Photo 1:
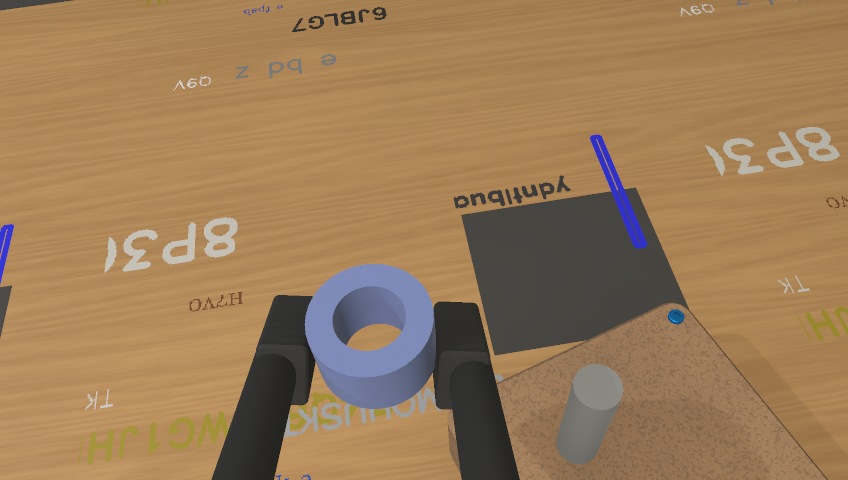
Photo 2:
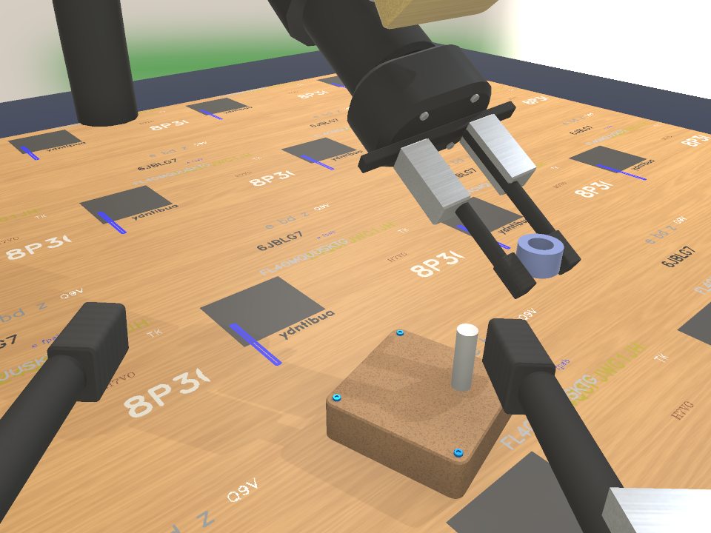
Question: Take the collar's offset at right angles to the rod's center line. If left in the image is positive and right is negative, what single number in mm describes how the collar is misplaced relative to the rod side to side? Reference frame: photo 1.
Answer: +43.8 mm
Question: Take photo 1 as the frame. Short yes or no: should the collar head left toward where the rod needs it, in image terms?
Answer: No
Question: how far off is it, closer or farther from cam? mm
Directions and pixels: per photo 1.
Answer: closer, 6.7 mm
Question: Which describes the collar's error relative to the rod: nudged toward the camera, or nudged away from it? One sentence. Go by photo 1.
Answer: It's nudged toward the camera.
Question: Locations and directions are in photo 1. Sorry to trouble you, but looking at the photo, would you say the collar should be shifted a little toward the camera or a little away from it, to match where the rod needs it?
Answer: away
